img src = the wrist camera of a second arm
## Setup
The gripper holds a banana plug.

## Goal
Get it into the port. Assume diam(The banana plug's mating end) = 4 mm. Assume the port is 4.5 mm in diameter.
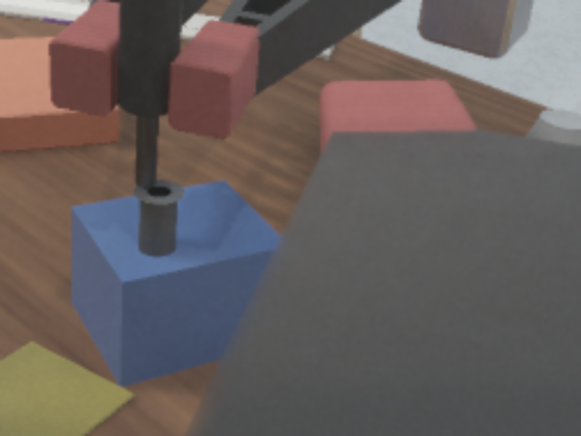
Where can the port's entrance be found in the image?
(159, 191)
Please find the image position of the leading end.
(145, 184)
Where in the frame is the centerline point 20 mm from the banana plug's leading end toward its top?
(148, 92)
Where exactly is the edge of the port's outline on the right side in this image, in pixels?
(171, 192)
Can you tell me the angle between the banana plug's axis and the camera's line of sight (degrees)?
54
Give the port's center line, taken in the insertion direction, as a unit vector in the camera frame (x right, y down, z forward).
[-0.10, 0.92, 0.37]
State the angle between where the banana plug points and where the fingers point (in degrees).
92
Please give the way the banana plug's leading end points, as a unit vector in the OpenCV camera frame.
[-0.13, 0.86, 0.50]
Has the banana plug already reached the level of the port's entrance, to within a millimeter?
yes
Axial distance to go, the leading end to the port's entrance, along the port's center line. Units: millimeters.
0.3 mm
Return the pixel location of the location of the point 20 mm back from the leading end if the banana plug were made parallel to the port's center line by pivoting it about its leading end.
(148, 84)
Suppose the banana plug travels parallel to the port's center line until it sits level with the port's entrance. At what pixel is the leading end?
(145, 185)
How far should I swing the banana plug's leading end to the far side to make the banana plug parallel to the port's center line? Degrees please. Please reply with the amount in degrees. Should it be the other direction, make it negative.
-8
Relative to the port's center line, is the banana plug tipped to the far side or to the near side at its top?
near side
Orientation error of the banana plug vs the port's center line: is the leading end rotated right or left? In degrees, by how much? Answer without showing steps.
0°
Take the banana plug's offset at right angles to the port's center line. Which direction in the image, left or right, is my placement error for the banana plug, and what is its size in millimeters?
Left, 2.5 mm
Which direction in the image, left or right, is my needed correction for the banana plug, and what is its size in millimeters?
Right, 2.5 mm
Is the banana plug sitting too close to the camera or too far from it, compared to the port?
Too far
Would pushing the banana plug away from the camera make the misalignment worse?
Yes
